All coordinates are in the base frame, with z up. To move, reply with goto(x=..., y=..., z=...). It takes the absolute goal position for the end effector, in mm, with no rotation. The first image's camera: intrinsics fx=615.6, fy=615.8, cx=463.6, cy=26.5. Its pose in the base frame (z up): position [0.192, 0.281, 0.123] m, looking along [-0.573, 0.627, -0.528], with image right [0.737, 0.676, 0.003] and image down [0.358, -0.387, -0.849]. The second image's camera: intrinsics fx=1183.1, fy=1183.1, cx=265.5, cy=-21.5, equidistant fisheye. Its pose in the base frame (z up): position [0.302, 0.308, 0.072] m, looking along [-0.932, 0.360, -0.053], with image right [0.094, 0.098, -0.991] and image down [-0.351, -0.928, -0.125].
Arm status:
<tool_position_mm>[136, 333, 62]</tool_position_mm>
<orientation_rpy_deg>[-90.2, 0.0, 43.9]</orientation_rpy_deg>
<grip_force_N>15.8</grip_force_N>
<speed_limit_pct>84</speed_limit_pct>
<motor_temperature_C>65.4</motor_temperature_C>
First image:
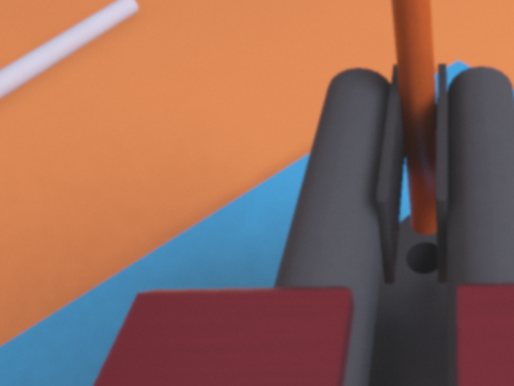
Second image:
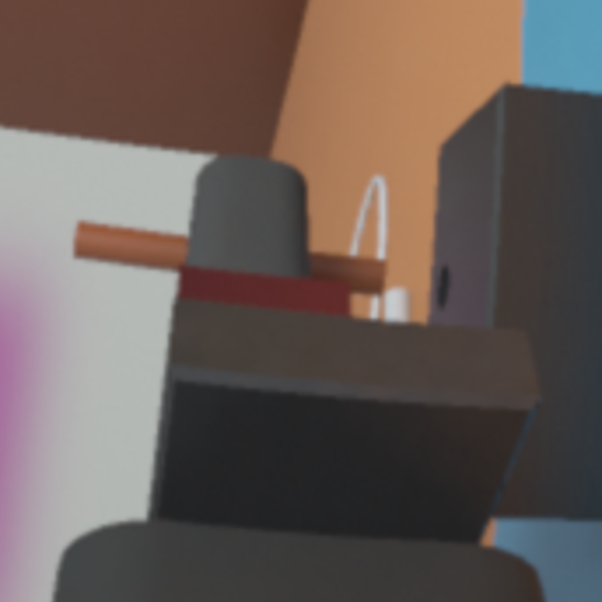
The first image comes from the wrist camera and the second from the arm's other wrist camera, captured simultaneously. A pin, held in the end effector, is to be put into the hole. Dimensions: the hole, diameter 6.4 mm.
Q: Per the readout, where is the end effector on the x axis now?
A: 136
